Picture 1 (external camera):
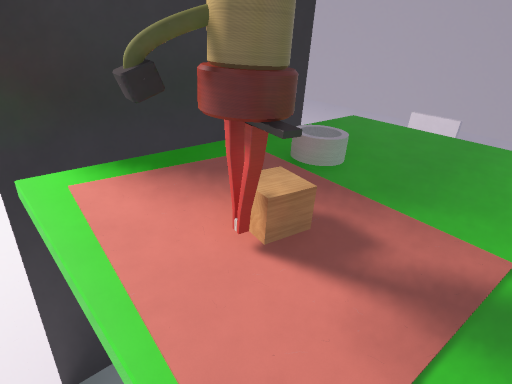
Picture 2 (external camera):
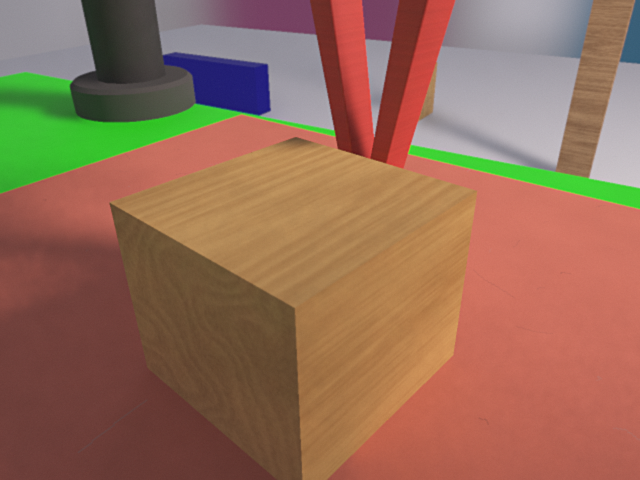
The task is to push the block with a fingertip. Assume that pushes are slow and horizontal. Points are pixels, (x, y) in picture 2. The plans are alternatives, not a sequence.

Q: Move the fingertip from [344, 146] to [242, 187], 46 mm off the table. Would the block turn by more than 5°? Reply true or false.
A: true

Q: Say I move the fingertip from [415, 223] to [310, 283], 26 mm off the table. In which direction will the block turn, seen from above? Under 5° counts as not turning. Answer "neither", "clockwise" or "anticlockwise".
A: neither

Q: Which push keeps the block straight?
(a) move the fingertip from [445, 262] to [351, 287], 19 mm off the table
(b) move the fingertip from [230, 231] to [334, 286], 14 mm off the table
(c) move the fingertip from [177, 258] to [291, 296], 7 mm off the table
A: (a)

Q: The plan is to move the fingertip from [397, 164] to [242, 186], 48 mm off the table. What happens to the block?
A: It slides, and turns counterclockwise by about 35° (seen from above).
